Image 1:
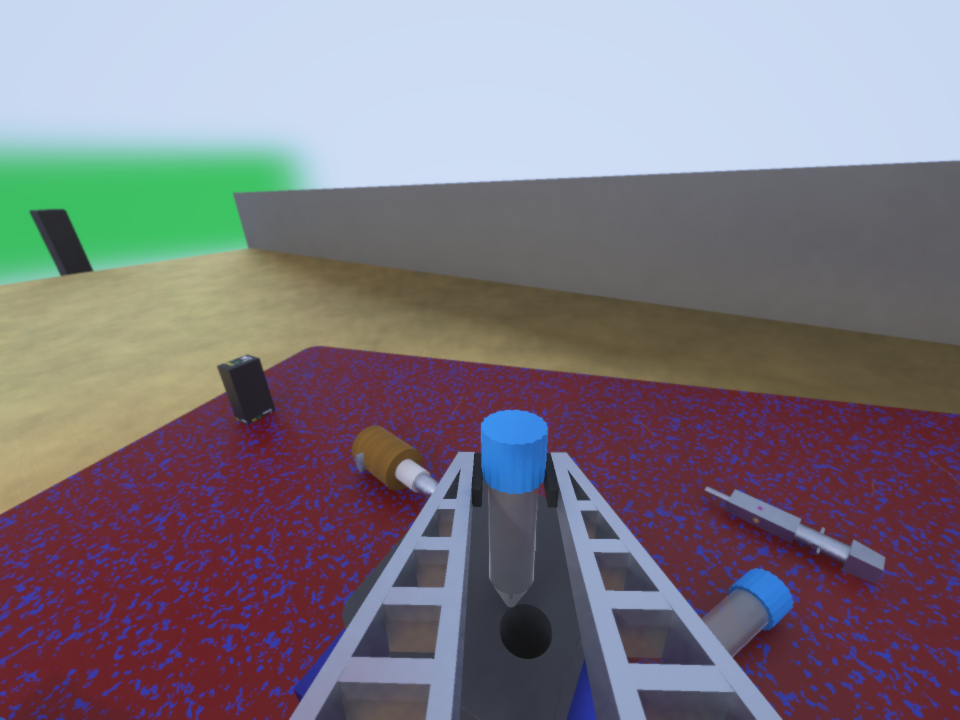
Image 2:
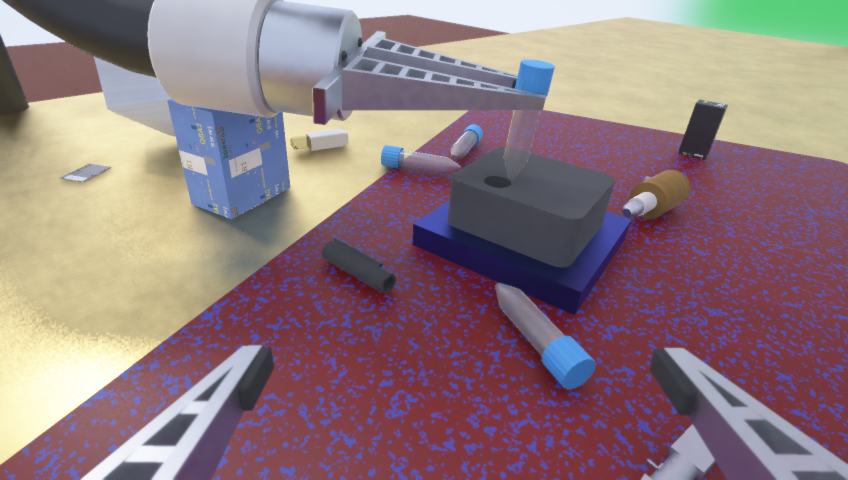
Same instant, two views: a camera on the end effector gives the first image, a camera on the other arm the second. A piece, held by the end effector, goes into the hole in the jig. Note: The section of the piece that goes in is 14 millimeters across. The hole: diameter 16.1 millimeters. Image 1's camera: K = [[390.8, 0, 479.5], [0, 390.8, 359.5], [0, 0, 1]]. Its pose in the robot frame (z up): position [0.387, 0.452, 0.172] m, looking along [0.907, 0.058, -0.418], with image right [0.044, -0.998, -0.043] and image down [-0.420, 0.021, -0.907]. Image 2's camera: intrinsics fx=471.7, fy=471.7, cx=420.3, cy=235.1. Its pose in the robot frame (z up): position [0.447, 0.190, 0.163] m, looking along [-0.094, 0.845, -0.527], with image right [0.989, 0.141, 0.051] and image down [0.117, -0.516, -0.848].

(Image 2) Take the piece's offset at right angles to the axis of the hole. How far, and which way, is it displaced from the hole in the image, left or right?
7.5 mm right
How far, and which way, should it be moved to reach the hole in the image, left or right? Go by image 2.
7.5 mm left
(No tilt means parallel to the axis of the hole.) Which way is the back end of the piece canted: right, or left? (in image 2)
It's canted right.
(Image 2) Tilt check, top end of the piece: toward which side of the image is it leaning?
Right
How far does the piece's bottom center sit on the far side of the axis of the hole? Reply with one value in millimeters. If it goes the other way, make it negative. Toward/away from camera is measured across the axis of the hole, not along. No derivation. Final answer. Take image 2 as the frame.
4.9
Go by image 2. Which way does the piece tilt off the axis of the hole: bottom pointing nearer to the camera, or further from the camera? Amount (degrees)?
Further, 1.2°
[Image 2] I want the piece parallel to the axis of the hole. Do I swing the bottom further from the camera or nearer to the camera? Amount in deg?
Nearer, 1.2°
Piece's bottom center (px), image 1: [510, 602]
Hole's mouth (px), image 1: [525, 629]
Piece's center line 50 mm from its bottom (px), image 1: [513, 475]
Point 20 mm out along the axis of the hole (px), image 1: [526, 586]
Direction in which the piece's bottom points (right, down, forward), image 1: [0.02, 0.93, 0.37]
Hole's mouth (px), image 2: [497, 181]
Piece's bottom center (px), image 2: [511, 178]
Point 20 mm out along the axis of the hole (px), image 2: [502, 149]
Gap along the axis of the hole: 1.1 mm
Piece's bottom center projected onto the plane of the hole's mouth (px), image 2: [510, 180]
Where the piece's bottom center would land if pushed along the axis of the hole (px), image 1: [510, 604]
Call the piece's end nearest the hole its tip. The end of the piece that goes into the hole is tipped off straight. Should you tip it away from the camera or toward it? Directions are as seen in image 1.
away
